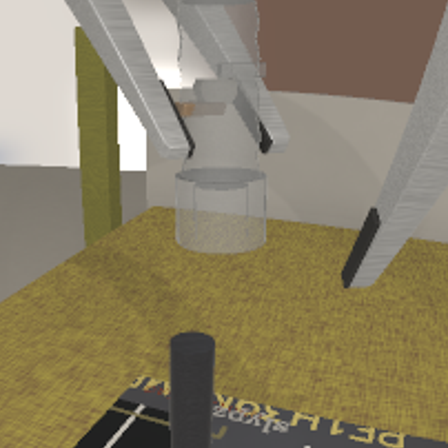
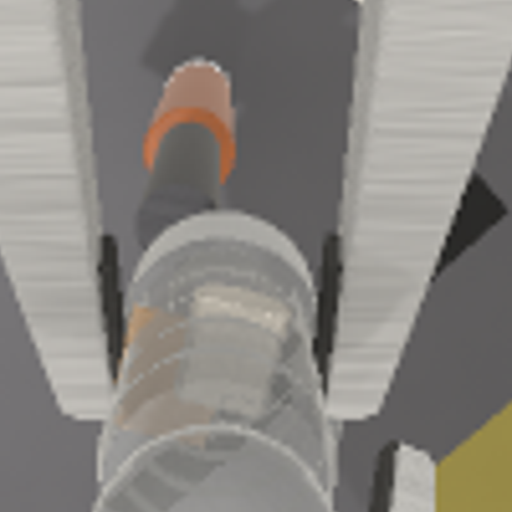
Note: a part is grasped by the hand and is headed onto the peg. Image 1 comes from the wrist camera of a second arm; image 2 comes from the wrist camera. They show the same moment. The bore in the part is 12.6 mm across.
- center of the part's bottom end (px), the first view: (221, 240)
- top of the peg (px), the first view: (192, 342)
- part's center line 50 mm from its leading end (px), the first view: (218, 27)
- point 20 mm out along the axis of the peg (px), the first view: (193, 271)
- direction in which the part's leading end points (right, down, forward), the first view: [0.04, 0.92, 0.39]
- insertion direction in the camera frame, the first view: [0.01, 0.91, 0.42]
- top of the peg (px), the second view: (177, 226)
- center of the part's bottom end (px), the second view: (222, 300)
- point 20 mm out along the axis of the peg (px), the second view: (172, 262)
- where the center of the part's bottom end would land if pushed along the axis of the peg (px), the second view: (222, 243)
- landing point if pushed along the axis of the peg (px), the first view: (218, 342)
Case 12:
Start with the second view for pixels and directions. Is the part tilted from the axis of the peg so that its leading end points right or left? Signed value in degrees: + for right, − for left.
1
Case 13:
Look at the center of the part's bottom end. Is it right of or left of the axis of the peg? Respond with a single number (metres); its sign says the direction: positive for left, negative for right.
-0.0062
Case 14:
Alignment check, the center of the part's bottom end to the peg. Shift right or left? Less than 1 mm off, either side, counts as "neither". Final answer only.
left
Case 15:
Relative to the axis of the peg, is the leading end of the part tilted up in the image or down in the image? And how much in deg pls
down, 2°
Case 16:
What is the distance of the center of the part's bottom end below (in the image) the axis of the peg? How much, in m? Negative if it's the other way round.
0.0025
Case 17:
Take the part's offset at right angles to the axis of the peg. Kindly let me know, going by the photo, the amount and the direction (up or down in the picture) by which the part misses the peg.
Down, 2.5 mm
